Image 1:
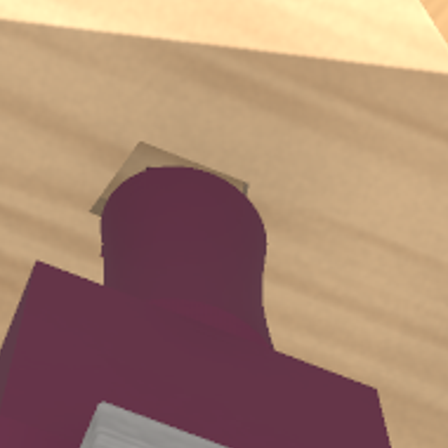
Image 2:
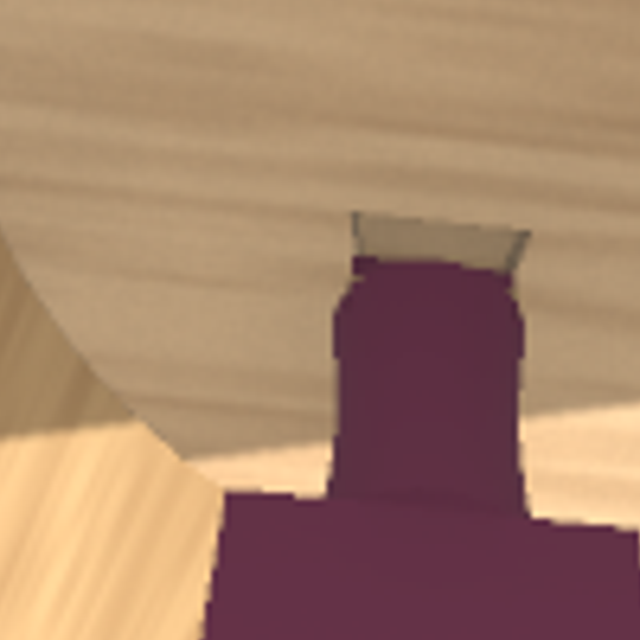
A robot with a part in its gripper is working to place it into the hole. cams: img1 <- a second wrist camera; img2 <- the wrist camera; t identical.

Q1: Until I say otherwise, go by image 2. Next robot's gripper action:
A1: It's lined up and straight, so slide it straight in.
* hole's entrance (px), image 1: (178, 201)
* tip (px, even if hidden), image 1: (183, 216)
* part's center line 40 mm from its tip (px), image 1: (182, 417)
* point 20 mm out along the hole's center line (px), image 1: (176, 283)
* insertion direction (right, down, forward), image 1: [0.01, -0.38, 0.93]
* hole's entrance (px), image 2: (435, 267)
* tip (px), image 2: (429, 300)
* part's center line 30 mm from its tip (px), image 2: (426, 526)
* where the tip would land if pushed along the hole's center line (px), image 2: (429, 272)
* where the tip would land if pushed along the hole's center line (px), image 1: (184, 199)
